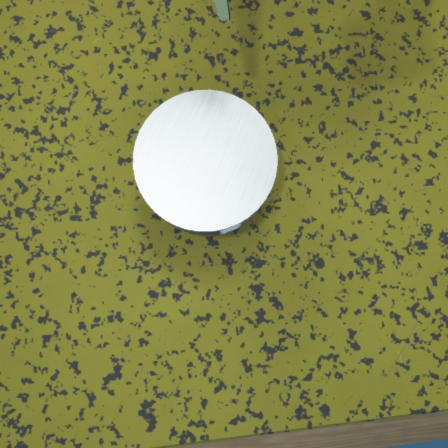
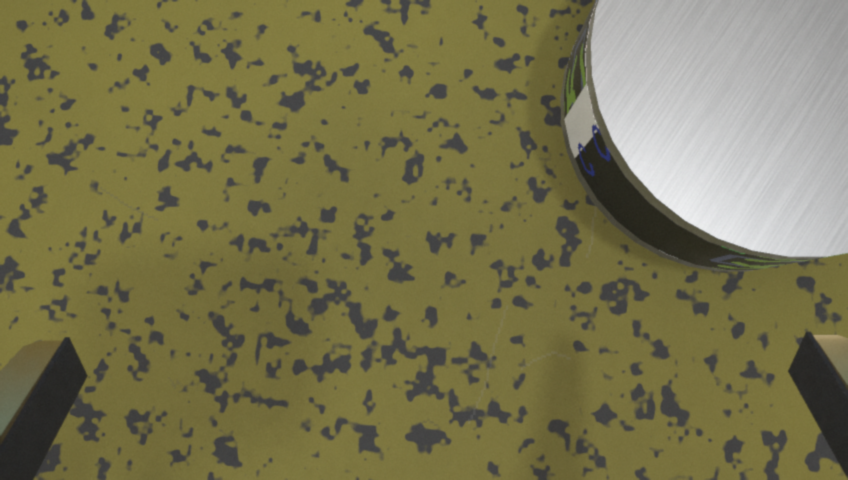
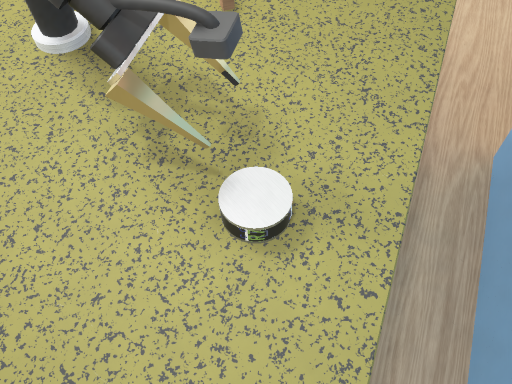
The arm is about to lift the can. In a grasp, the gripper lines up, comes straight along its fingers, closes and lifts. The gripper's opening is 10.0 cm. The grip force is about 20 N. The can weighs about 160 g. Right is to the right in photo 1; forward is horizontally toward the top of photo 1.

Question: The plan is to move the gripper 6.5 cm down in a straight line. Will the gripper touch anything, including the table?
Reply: No
